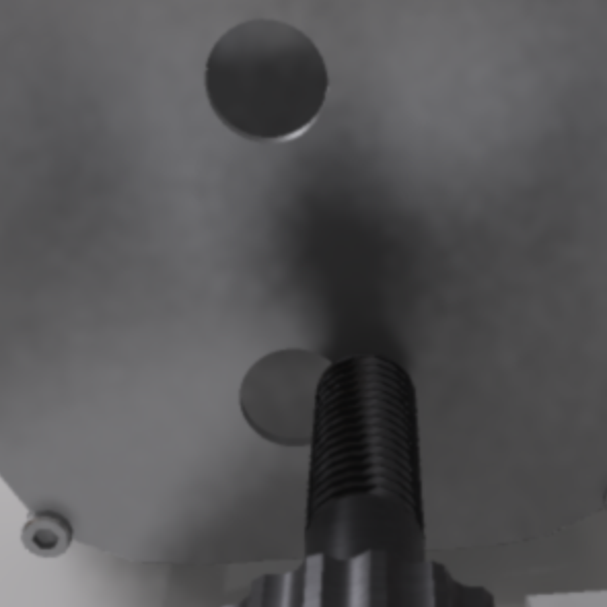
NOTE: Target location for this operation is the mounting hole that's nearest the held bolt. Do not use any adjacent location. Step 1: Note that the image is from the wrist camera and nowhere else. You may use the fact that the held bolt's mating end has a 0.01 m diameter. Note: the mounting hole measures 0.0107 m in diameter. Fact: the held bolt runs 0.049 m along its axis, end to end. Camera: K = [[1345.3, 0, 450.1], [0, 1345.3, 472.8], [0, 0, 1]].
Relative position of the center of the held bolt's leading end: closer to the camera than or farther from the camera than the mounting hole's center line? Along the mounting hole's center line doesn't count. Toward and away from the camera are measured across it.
Closer
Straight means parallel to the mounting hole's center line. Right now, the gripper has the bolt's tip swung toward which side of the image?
Right
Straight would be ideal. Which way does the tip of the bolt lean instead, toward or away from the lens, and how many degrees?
Toward the lens, 4°
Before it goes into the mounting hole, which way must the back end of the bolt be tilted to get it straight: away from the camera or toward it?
The back end must be tilted 4° toward the camera.
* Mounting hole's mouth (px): [294, 398]
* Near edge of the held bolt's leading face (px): [365, 350]
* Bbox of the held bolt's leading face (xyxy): [316, 351, 414, 437]
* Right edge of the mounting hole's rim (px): [348, 398]
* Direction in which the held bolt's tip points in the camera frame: [-0.05, -0.54, 0.84]
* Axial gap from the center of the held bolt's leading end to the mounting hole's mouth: 2 mm
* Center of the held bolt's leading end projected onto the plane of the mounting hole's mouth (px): [364, 384]
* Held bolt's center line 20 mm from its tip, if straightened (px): [372, 497]
